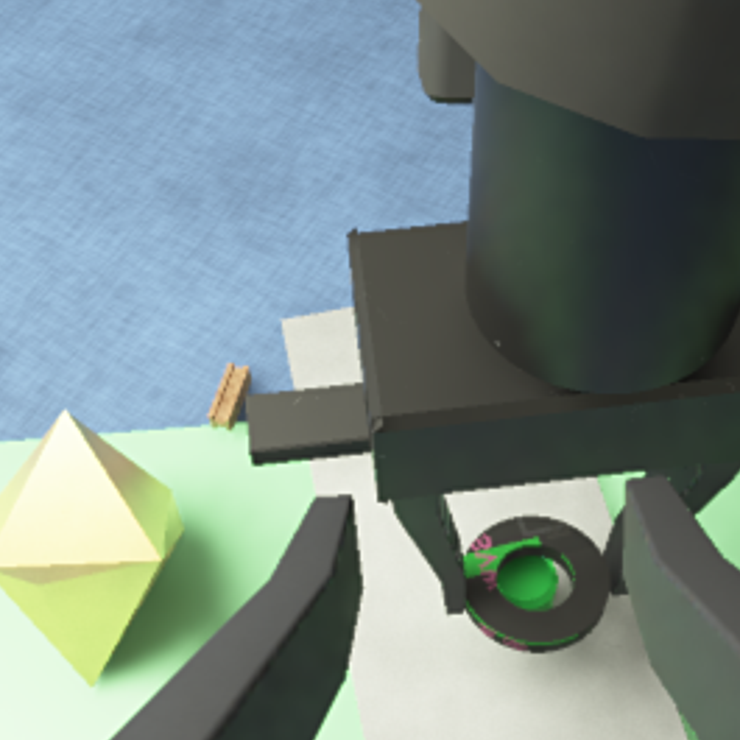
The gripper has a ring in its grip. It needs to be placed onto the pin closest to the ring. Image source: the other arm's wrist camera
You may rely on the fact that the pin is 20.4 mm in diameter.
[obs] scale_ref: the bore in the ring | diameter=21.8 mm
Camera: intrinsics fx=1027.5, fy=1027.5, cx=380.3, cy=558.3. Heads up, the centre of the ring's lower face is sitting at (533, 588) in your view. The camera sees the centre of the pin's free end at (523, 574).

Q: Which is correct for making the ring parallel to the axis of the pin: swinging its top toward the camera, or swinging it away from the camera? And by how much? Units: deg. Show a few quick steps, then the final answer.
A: If it were straight, the ring would be seen about 26° from end-on
It's seen about 31° from end-on
Its top leans 31 - 26 = 5° away from the camera, so its bottom points toward the camera
Answer: toward, 5 degrees

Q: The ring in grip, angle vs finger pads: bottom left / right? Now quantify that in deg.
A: Can't tell exactly from this view: somewhere between 21 degrees left and 9 degrees right. I'd look again from closer, or from another side.

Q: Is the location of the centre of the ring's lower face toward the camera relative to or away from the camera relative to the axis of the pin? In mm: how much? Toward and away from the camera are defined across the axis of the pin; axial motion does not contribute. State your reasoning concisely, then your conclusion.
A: Bottom at (533, 588), pin at (523, 574)
Gap along the axis ≈ 5.1 mm
Pushed straight on, it lands at (531, 595)
Its miss has a component of 18.9 px toward the camera
Scale that way ≈ 3.1 px/mm
Offset = 18.9 / 3.1 = 6.1 mm
Answer: toward, 6.1 mm
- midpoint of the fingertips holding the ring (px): (533, 583)
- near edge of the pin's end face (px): (518, 599)
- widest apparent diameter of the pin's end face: 57 px
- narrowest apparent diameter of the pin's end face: 50 px
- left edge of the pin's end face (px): (495, 569)
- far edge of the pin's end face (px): (528, 550)
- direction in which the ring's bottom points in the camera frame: [0.04, 0.54, 0.84]
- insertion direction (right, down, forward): [0.04, 0.45, 0.89]
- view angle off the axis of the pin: 27 degrees
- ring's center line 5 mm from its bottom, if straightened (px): (534, 580)
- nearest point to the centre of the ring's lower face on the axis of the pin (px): (525, 566)
